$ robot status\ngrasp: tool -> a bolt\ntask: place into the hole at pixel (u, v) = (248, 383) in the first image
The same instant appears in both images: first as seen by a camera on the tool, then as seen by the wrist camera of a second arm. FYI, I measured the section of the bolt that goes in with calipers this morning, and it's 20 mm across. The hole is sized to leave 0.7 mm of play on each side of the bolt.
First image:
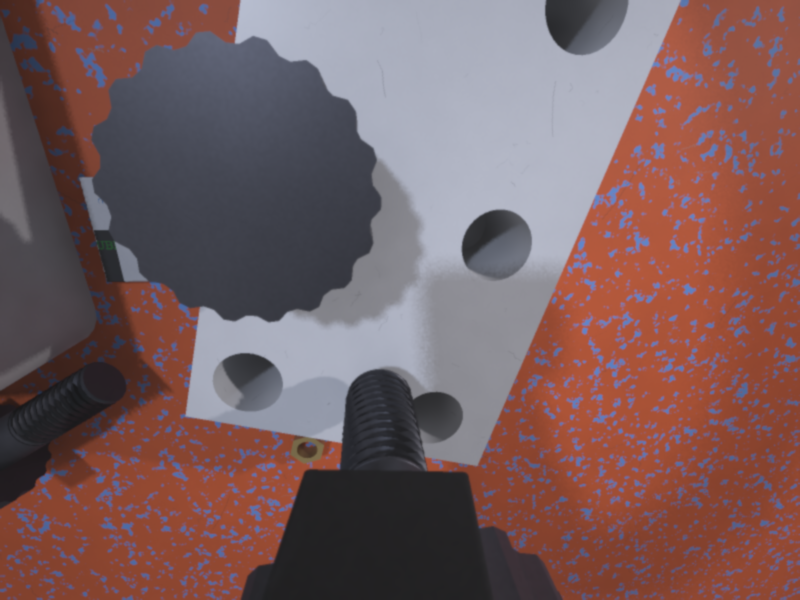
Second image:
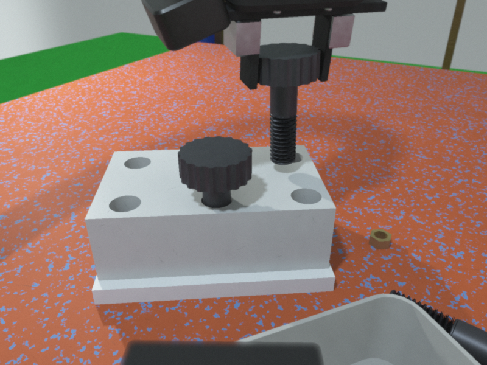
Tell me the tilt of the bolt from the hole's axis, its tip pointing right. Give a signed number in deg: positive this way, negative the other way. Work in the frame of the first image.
1

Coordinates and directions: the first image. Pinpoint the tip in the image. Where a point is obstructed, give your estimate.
[378, 396]

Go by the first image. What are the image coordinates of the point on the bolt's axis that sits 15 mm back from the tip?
[380, 427]

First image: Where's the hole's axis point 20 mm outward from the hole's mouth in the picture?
[226, 424]

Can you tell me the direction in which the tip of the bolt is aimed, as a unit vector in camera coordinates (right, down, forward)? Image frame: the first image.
[-0.09, -0.30, 0.95]

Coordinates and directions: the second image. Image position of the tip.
[282, 159]

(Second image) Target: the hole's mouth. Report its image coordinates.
[306, 196]

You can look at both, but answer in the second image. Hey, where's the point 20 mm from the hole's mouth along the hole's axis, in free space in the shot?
[308, 170]

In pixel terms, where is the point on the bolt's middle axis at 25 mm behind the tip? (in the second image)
[283, 129]

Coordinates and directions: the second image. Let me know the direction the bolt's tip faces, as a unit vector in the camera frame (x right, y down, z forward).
[0.04, 0.87, 0.50]

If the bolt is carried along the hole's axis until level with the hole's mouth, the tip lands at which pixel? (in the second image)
[282, 170]

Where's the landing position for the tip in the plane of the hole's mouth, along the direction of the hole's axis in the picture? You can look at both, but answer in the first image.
[377, 380]
